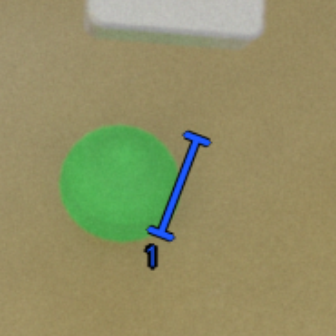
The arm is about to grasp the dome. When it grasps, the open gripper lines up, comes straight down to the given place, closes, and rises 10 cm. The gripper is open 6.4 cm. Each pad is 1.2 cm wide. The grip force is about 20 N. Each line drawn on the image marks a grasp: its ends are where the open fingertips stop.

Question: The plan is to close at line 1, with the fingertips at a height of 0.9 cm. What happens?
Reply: A finger catches its edge, and pushes it aside.
